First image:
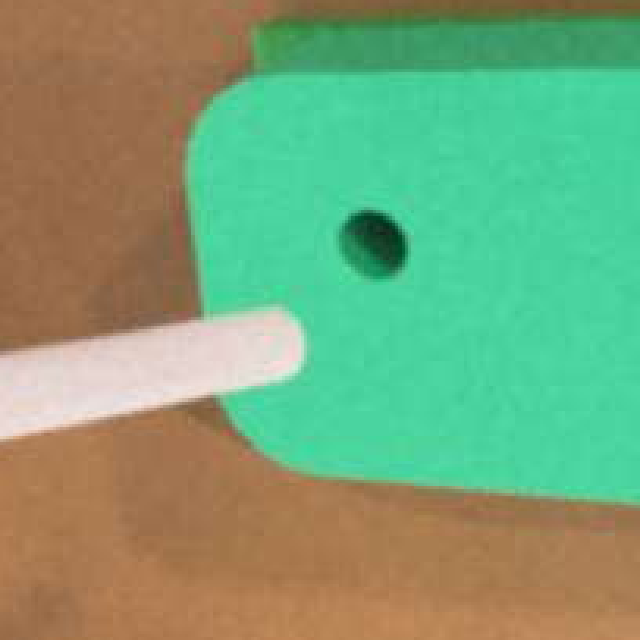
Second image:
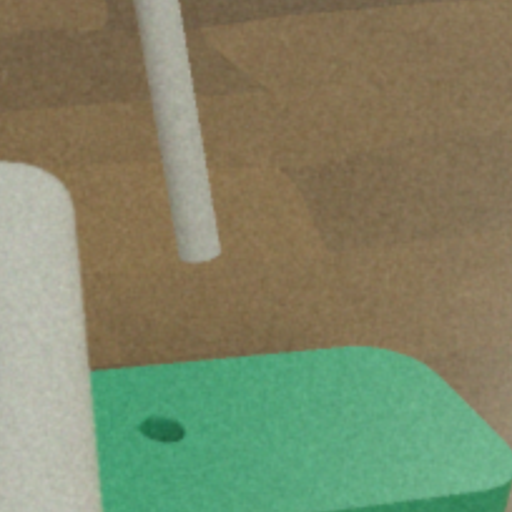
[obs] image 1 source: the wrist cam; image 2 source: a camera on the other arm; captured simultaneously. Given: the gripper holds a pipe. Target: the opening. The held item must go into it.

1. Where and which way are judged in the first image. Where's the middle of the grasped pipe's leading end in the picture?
[275, 343]
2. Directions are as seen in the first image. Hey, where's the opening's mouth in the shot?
[371, 245]
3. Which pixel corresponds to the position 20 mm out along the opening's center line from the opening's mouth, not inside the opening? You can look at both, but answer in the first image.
[299, 310]
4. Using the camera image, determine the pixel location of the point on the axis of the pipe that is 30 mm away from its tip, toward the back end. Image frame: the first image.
[42, 388]
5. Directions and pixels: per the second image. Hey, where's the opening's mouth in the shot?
[162, 428]
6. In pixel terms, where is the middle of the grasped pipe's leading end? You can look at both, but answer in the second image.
[199, 254]
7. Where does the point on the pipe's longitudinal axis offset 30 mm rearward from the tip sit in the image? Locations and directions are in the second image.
[166, 60]
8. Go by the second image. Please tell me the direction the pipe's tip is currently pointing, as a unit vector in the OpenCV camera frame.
[0.18, 0.93, 0.31]
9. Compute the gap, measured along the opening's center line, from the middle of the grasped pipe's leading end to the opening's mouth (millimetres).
30.0 mm
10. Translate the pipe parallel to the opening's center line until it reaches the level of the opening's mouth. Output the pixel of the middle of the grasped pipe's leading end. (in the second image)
[170, 425]
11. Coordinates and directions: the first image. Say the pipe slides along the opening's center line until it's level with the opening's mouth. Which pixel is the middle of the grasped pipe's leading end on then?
[387, 241]
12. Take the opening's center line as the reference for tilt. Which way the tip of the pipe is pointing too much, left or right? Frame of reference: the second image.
It points too much to the right.
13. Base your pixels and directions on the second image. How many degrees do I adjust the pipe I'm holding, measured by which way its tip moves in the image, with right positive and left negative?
-18°
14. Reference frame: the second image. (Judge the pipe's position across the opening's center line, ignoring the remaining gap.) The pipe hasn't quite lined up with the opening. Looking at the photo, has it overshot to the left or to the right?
It has overshot to the right.
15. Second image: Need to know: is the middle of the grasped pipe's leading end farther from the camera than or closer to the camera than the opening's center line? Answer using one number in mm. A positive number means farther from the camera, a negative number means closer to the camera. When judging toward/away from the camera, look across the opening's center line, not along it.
1.3
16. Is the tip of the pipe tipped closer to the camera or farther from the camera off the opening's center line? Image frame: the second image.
closer
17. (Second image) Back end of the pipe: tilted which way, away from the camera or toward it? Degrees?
Away from the camera, 4°
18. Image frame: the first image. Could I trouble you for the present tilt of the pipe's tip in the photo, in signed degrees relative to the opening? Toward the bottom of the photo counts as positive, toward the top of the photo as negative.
+9°
